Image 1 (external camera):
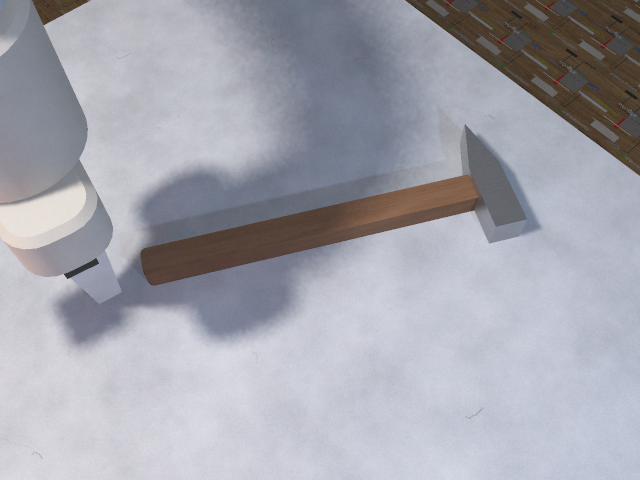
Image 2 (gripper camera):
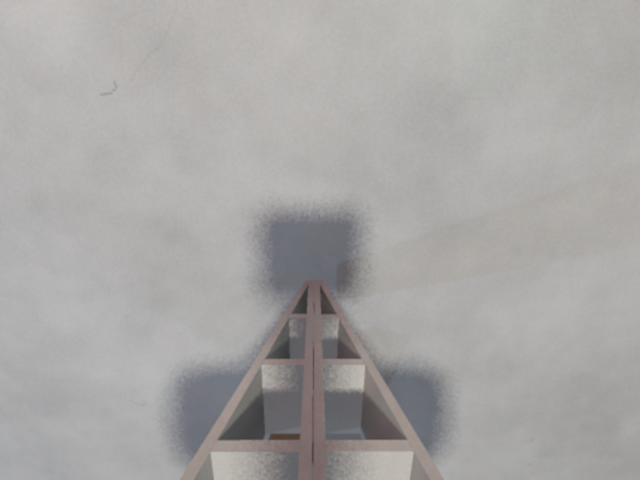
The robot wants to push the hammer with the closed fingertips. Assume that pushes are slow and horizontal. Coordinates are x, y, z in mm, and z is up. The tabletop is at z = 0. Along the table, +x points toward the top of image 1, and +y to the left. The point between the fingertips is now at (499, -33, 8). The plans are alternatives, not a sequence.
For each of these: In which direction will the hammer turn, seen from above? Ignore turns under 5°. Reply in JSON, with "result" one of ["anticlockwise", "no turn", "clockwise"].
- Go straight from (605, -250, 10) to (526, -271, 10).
{"result": "anticlockwise"}
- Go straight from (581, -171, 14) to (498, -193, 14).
{"result": "anticlockwise"}
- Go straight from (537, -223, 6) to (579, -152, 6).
{"result": "clockwise"}
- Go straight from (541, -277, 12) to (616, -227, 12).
{"result": "clockwise"}
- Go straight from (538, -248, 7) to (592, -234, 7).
{"result": "clockwise"}
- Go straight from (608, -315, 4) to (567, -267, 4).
{"result": "no turn"}
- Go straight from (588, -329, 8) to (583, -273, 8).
{"result": "anticlockwise"}
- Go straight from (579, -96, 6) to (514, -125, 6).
{"result": "anticlockwise"}
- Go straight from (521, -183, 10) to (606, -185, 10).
{"result": "clockwise"}
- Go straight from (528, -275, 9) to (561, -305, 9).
{"result": "anticlockwise"}
